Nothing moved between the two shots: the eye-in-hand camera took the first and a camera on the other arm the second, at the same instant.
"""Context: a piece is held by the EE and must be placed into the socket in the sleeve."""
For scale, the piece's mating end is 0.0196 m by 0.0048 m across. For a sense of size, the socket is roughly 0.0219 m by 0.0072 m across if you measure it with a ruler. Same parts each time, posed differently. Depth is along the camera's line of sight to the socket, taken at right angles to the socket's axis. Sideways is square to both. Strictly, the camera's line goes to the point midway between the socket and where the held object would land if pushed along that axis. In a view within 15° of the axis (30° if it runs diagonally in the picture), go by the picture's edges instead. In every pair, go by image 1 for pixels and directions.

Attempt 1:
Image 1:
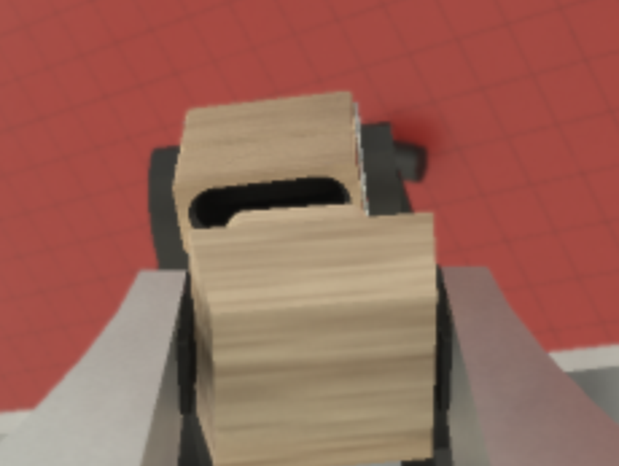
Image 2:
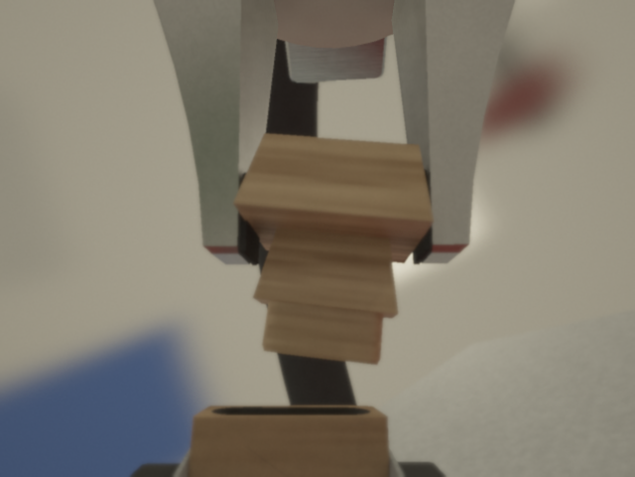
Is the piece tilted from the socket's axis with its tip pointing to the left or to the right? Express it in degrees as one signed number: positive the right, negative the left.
-6
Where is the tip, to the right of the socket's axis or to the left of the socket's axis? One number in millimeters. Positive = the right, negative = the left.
3.9
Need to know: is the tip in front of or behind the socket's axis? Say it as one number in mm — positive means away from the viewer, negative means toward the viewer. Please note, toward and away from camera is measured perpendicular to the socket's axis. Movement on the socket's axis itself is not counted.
-3.0
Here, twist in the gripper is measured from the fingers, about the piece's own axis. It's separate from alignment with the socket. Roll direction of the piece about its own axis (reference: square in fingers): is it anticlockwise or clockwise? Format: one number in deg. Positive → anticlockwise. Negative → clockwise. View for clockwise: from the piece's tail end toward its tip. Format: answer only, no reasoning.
0
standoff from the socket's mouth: 7.6 mm

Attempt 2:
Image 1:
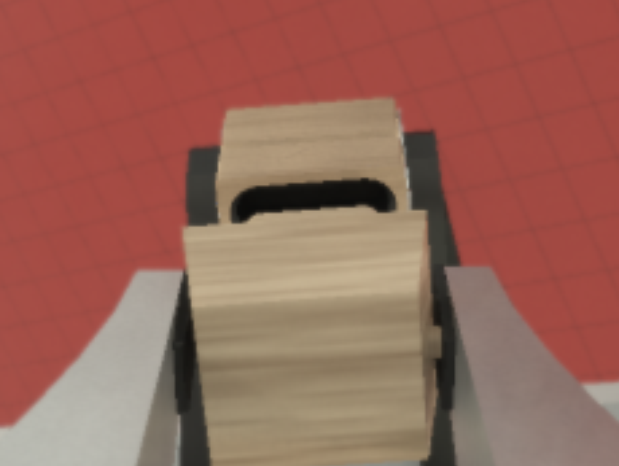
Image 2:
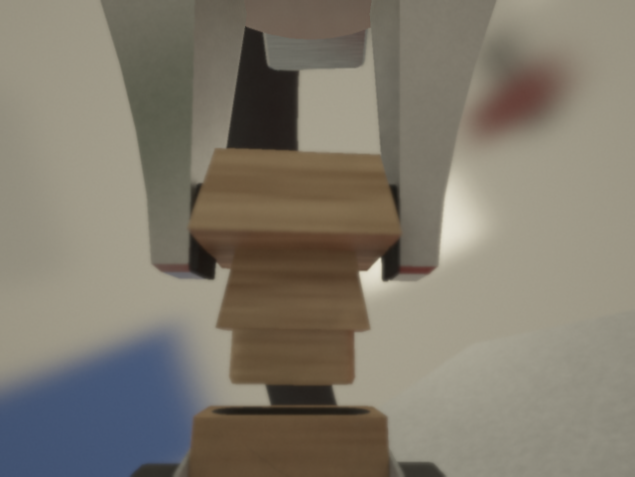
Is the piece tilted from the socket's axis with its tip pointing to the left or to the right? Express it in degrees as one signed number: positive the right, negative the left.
0
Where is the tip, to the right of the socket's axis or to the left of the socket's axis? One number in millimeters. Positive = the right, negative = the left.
0.0
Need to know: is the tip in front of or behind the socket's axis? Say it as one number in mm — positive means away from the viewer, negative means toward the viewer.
-0.1
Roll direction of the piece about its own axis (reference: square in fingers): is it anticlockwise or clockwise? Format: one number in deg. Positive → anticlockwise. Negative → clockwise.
4
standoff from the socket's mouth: 3.8 mm

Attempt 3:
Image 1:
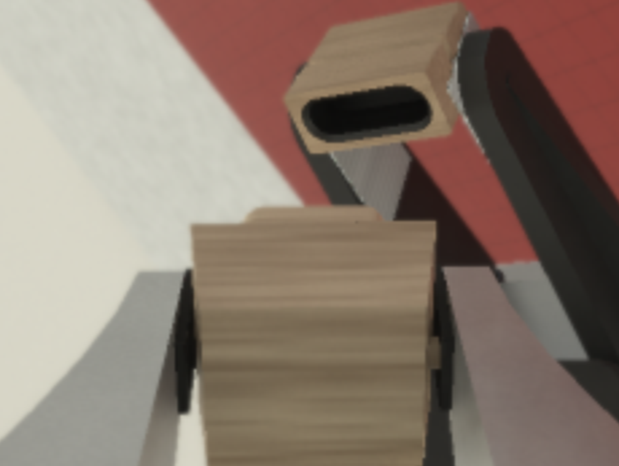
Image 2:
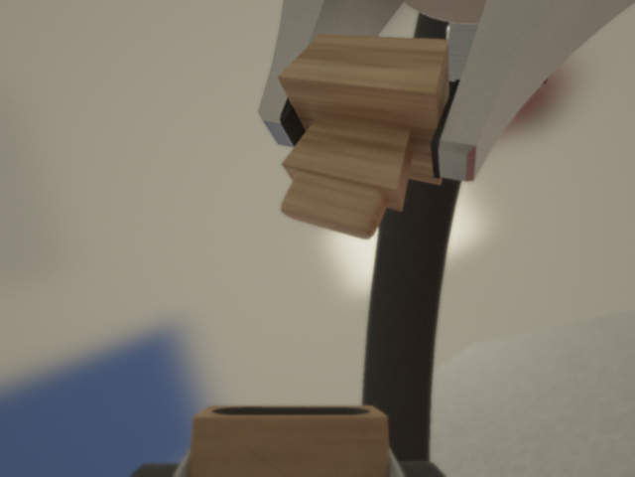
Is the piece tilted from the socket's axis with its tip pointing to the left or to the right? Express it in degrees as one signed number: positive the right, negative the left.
-16
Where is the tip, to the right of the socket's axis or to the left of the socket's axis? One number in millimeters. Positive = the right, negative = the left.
0.9
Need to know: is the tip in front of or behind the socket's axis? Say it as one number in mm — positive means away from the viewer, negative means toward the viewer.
-5.8
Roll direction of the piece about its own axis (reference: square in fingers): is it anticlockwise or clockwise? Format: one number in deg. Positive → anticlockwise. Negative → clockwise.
0
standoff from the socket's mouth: 30.9 mm

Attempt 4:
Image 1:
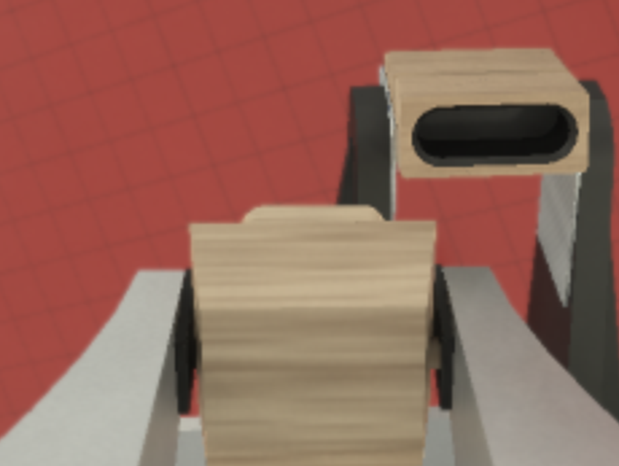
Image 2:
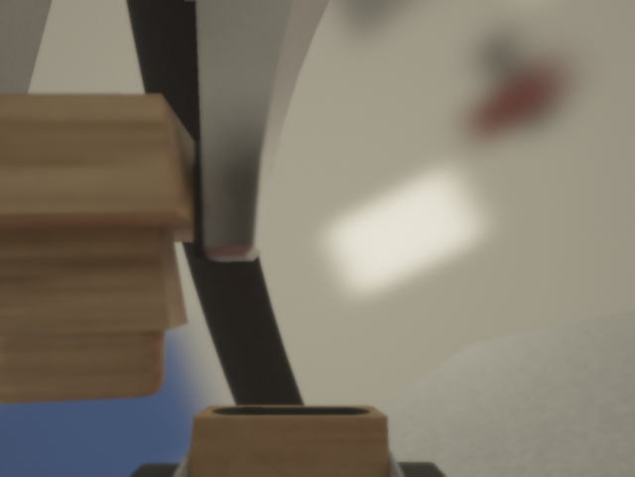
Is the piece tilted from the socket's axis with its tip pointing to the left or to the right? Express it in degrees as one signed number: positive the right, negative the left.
5
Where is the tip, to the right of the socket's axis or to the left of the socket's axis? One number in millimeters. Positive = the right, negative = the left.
-27.9
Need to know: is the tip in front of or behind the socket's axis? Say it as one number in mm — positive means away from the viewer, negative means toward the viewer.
2.5
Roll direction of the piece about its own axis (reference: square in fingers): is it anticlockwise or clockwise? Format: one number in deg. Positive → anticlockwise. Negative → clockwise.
0
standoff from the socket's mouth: 3.1 mm

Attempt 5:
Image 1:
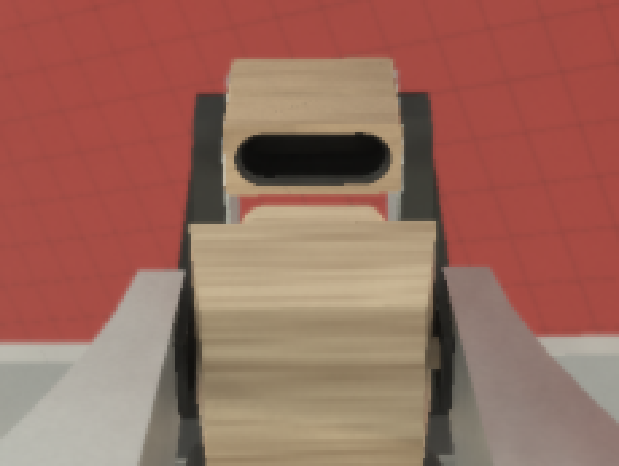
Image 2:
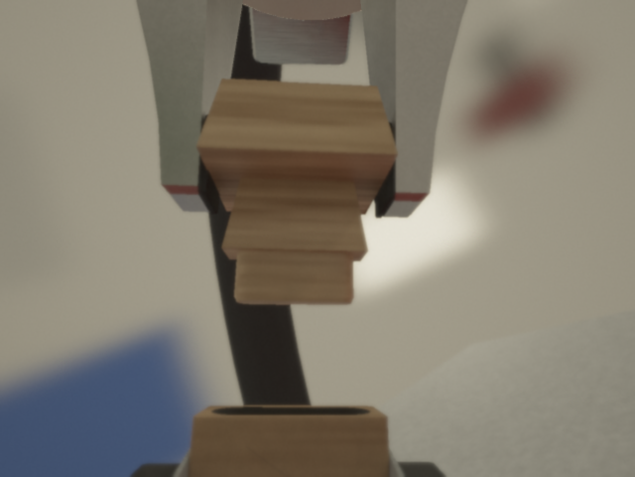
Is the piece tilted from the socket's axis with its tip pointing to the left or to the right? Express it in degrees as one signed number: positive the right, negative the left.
0
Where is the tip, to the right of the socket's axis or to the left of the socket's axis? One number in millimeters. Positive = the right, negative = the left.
0.0
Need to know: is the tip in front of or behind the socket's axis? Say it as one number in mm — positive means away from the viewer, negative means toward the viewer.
0.0
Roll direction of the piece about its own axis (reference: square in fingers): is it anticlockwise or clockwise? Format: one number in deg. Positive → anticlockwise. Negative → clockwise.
0
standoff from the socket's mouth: 16.1 mm
